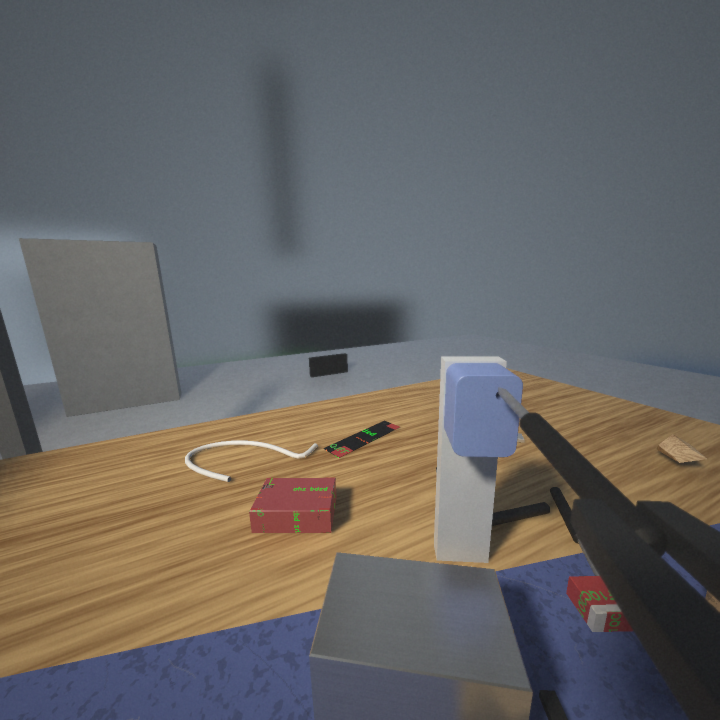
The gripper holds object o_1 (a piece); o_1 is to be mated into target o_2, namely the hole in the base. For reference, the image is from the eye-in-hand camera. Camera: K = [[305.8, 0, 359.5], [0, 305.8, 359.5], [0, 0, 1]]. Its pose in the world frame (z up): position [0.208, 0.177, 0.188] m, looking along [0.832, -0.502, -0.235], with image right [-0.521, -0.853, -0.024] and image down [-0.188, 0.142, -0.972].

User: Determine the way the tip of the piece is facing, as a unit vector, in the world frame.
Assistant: [0.81, -0.59, 0.06]
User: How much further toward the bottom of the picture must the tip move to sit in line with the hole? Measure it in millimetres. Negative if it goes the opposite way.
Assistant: 4.6
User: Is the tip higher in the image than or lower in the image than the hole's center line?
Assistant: Higher
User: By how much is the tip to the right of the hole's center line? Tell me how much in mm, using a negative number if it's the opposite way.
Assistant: -2.3
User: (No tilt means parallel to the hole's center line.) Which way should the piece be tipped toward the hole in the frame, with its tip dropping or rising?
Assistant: dropping
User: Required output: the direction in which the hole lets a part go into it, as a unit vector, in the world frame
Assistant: [0.81, -0.59, 0.00]
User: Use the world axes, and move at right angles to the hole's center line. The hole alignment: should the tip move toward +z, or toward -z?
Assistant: -z
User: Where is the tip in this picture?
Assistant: (498, 387)
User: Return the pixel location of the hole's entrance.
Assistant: (500, 395)
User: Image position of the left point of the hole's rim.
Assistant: (495, 395)
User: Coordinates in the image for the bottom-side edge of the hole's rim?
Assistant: (500, 400)
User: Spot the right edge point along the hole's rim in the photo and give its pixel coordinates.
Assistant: (506, 395)
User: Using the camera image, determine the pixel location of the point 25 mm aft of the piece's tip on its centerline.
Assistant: (519, 409)
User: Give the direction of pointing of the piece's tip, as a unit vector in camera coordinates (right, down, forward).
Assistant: [0.08, -0.29, 0.95]
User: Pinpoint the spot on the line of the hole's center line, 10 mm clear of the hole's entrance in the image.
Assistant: (508, 402)
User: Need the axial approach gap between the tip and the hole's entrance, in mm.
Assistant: 1.5
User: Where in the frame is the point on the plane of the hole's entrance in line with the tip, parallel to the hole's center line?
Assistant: (497, 386)
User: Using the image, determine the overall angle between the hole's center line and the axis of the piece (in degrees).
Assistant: 3
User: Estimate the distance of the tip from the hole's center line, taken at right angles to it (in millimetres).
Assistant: 5.1
